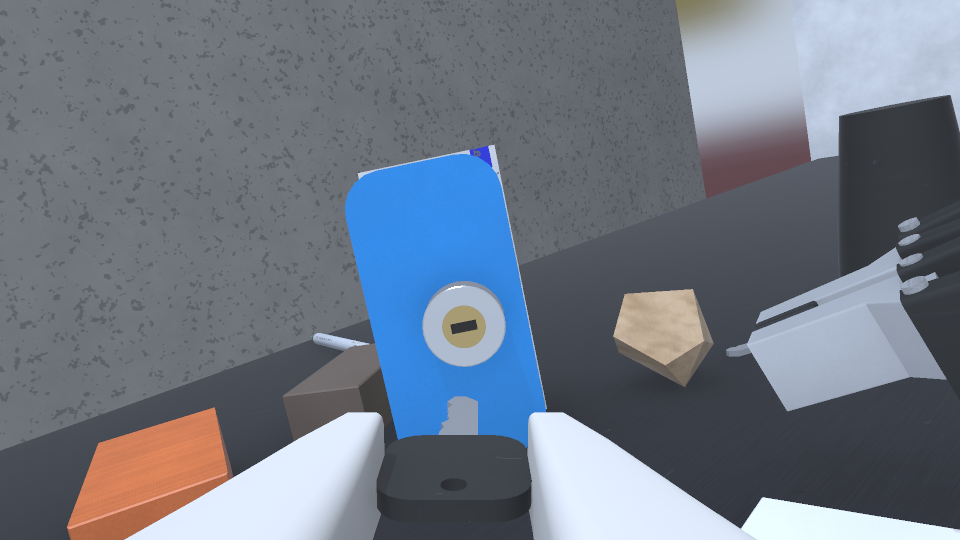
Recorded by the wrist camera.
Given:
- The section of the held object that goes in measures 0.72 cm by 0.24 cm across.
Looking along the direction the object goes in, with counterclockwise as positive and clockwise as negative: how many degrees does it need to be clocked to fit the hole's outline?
12°
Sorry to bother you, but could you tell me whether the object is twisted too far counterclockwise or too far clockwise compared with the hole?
Clockwise
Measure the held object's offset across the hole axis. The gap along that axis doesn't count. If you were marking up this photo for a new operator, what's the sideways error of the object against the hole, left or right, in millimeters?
Right, 0.8 mm
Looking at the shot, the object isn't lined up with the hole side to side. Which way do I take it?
Left
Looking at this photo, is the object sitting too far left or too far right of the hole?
It's sitting too far right.
